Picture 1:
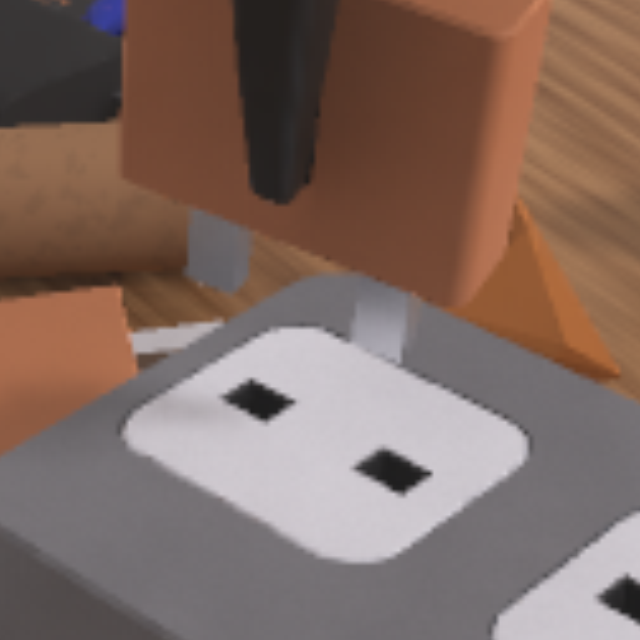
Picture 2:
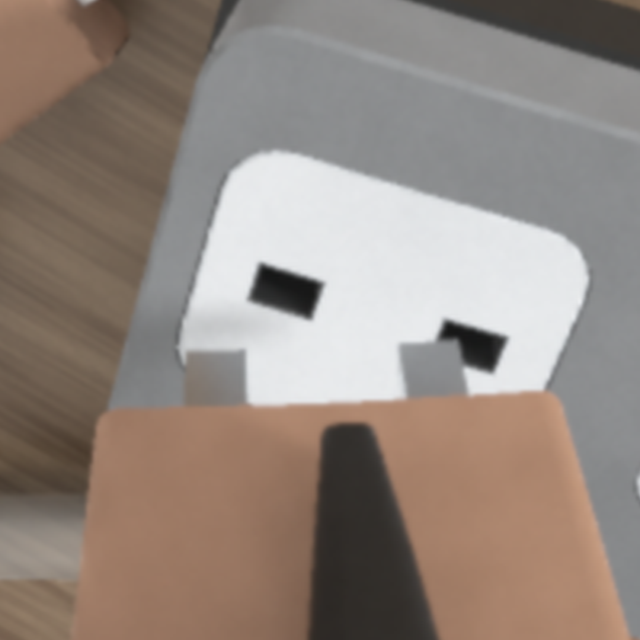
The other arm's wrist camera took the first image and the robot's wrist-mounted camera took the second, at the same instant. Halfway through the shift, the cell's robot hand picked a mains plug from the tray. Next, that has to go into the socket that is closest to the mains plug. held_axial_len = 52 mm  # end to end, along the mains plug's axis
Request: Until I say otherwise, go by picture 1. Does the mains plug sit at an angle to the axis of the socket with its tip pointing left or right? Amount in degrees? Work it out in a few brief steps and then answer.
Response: Tip at [298, 312]
30 mm back along its center line: [321, 107]
If it were straight, that would be at [289, 83]
The difference has a component of 31.2 px right
At about 9.12 px/mm, that's 31.2 / 9.12 = 3.4 mm
Its rear end leans asin(3.4 / 30) = 7° that way, so its tip points left
Final answer: Left, 7°
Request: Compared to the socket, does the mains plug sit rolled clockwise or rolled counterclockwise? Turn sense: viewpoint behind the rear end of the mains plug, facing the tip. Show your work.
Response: Across its tip, its midline runs from [194, 270] to [406, 357]
Matched to the socket, that would run from [214, 253] to [387, 375]
So it's rolled about 16° counterclockwise
Final answer: Counterclockwise
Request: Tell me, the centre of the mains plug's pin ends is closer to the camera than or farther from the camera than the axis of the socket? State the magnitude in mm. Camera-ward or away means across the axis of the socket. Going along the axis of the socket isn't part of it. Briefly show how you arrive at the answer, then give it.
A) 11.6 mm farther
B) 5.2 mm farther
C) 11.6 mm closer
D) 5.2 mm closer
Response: Picture 1: tip at [298, 312], socket at [323, 434]
Picture 2: tip at [322, 358], socket at [377, 319]
Let g be the gap along the axis, d the offset away from picture 1's camera, and s the offset to the right in picture 1
s ≈ -2.4 mm
In picture 1 it looks 14.4 mm out along the axis: 0.81 g + 0.58 d = 14.4
In picture 2 it looks 5.1 mm out along the axis: 0.53 g - 0.69 d - 0.5 s = 5.1
Solving: g = 14.1 mm, d = 5.2 mm
Final answer: B
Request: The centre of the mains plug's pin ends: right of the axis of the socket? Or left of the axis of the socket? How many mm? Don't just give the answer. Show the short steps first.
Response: Tip at [298, 312], socket at [323, 434]
Gap along the axis ≈ 14.0 mm
Pushed straight in, it lands at [302, 410]
Its miss has a component of 20.3 px left
Scale that way ≈ 8.29 px/mm
Offset = 20.3 / 8.29 = 2.4 mm
Final answer: Left, 2.4 mm
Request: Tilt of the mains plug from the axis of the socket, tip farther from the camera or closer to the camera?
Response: Farther
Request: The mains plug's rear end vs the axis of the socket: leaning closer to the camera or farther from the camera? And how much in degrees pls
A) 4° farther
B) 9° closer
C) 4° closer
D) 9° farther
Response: B
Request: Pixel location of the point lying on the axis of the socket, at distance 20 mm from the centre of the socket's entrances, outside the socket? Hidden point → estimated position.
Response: [319, 291]
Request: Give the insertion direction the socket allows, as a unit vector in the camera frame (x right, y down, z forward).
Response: [0.06, 0.76, 0.64]
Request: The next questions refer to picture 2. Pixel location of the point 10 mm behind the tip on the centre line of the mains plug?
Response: [327, 419]
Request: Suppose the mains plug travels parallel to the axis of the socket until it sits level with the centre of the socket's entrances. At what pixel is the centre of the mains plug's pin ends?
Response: [337, 292]
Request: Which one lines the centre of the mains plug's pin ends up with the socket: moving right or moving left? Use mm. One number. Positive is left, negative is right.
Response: -5.1
